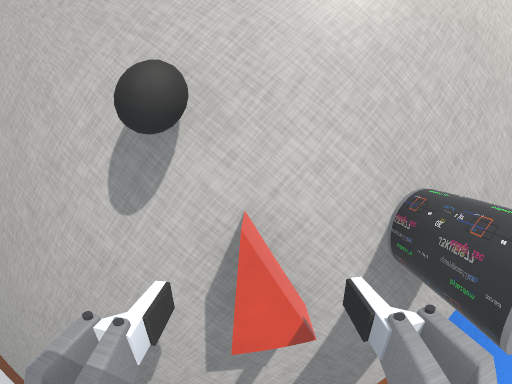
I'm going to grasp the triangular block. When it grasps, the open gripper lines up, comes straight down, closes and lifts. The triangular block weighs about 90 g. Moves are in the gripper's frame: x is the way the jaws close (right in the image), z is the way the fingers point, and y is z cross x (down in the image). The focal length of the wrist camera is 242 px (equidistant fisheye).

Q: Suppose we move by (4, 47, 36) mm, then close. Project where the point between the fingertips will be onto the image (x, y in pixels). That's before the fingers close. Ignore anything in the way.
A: (265, 324)

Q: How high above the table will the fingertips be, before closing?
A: 22 mm

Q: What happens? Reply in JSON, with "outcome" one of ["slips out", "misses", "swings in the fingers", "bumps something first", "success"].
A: {"outcome": "success"}
